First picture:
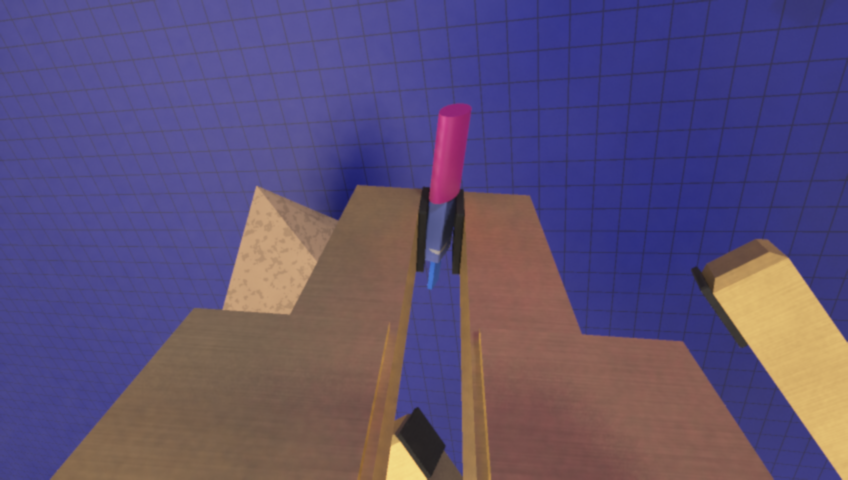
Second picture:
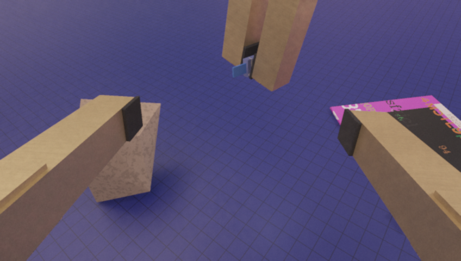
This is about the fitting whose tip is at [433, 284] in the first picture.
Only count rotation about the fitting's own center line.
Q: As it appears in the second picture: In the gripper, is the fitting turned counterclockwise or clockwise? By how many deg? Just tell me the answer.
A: counterclockwise, 16°
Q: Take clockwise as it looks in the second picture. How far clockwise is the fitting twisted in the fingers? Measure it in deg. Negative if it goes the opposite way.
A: -16
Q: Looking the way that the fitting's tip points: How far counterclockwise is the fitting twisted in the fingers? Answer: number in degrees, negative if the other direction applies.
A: -16
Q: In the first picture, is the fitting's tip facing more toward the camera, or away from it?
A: away
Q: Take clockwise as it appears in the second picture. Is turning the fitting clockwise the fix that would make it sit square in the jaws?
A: yes
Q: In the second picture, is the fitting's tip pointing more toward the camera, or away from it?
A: toward
